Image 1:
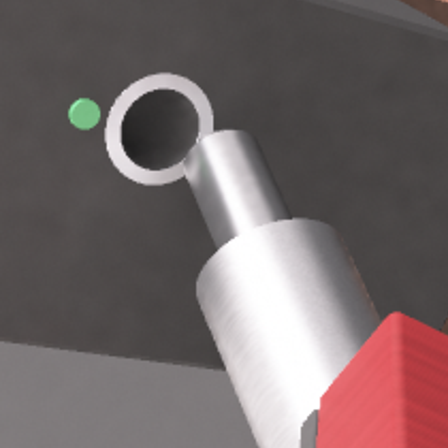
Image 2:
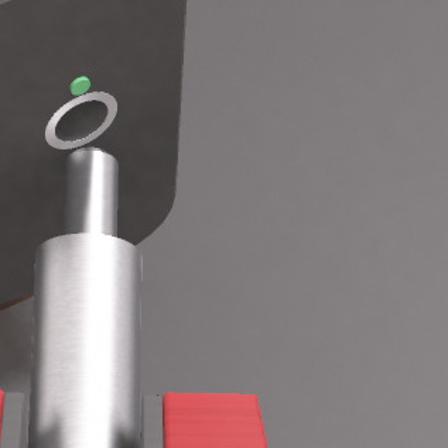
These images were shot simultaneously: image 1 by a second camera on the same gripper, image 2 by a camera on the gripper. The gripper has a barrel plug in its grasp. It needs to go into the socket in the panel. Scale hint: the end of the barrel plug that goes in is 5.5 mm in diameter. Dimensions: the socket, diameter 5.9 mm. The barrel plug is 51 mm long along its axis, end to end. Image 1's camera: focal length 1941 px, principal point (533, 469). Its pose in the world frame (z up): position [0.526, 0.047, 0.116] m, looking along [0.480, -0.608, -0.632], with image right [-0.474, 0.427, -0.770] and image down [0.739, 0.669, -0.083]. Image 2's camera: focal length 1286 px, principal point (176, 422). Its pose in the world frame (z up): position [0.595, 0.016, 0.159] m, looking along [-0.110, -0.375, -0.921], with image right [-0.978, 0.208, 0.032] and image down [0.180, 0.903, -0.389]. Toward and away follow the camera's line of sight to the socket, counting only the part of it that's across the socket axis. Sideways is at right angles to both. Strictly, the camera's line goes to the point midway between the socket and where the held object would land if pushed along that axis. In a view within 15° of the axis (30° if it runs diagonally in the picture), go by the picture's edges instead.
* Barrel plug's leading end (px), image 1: (217, 148)
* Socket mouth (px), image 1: (160, 129)
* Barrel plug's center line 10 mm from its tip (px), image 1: (266, 259)
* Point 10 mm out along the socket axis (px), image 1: (221, 178)
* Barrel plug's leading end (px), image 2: (91, 156)
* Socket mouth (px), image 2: (81, 121)
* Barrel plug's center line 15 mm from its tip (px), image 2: (87, 294)
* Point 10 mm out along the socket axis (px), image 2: (127, 198)
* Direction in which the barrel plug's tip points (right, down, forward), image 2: [0.00, -0.96, 0.30]
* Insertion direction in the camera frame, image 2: [-0.46, -0.82, 0.33]
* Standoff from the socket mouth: 2.0 mm
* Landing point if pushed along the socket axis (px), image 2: (82, 142)
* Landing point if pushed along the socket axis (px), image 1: (205, 139)

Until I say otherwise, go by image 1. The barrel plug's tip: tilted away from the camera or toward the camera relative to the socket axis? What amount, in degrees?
17 degrees toward

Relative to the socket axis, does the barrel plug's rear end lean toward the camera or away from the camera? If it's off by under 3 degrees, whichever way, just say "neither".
Away

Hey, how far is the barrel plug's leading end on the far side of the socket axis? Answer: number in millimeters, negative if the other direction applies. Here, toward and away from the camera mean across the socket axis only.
+3.3

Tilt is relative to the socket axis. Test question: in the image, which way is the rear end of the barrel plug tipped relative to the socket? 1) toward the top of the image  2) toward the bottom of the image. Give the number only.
2

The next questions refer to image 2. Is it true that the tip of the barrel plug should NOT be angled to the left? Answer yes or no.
no

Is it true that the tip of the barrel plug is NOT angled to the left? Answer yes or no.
yes
